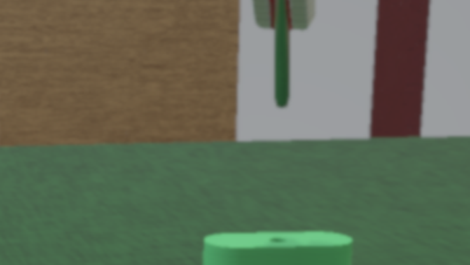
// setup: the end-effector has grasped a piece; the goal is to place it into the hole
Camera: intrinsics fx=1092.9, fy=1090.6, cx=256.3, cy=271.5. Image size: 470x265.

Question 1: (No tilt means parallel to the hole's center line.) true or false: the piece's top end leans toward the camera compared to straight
true

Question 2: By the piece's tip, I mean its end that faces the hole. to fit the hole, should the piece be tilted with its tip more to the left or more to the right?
left

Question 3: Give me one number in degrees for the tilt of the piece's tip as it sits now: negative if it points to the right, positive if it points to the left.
-2°
